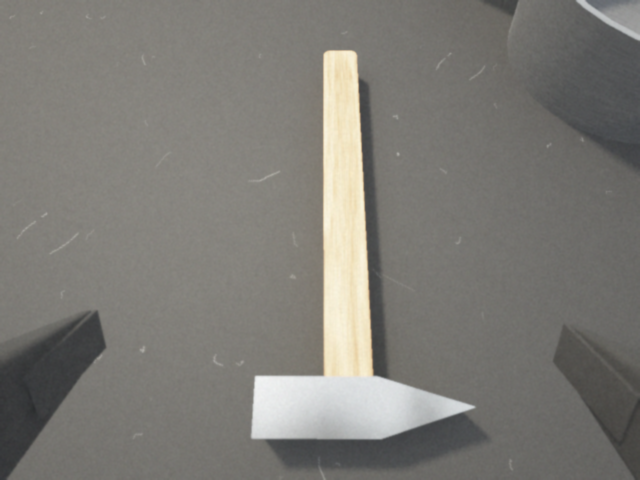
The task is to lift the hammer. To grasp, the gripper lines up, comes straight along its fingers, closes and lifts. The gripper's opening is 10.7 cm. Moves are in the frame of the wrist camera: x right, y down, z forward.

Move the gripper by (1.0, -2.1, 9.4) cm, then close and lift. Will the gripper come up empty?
No

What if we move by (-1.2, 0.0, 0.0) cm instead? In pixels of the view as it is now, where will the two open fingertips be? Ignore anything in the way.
(52, 328) and (505, 342)

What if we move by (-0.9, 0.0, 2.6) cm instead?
(123, 308) and (473, 318)

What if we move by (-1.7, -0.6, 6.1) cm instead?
(149, 278) and (416, 285)
